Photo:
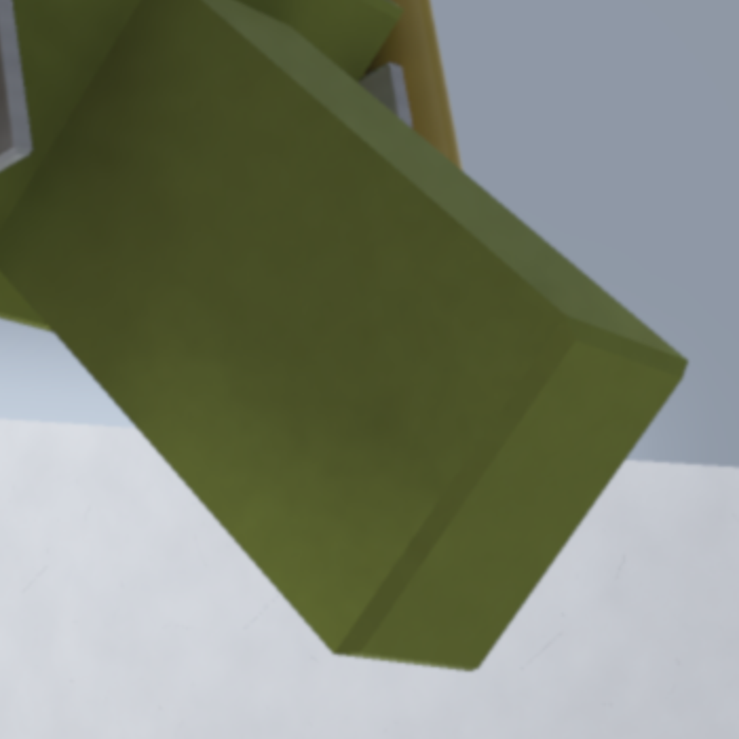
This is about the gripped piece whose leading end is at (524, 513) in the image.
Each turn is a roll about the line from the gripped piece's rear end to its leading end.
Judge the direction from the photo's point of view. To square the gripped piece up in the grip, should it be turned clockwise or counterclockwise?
Counterclockwise
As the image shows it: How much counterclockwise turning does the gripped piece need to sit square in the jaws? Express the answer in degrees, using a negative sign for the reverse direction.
11
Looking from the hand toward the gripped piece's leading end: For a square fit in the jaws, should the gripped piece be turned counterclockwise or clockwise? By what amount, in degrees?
11 degrees clockwise
